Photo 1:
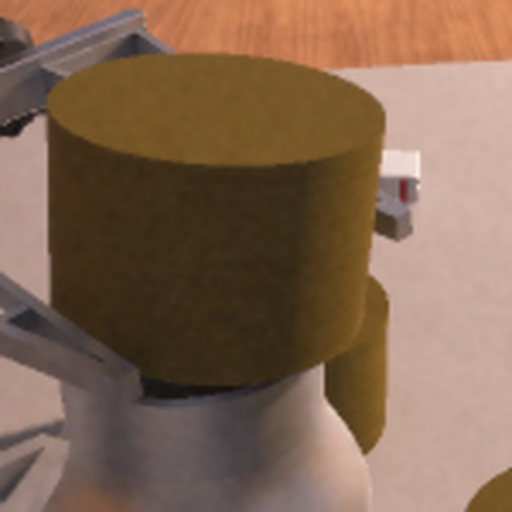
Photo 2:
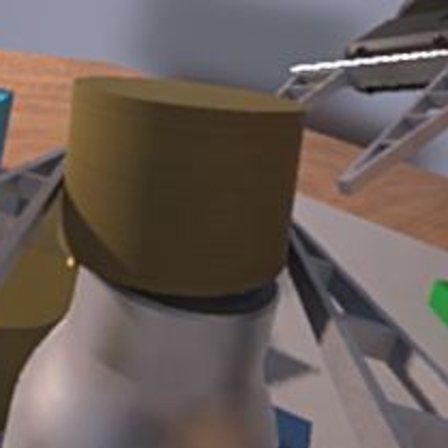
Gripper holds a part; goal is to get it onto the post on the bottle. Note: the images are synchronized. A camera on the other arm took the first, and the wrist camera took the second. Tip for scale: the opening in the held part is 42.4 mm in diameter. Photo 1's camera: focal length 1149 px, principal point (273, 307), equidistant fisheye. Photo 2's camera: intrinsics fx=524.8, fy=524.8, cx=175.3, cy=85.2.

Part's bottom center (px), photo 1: (206, 300)
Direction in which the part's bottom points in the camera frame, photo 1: [-0.07, 0.87, 0.49]
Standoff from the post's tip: 2.9 mm
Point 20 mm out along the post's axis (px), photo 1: (176, 202)
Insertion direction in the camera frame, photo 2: [-0.22, 0.97, 0.12]
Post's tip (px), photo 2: (183, 259)
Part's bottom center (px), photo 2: (172, 240)
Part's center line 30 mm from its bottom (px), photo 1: (216, 111)
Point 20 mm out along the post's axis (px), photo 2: (205, 167)
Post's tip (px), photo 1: (186, 320)
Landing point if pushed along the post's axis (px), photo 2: (169, 253)
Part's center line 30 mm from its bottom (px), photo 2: (189, 98)
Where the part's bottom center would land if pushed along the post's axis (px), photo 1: (207, 317)
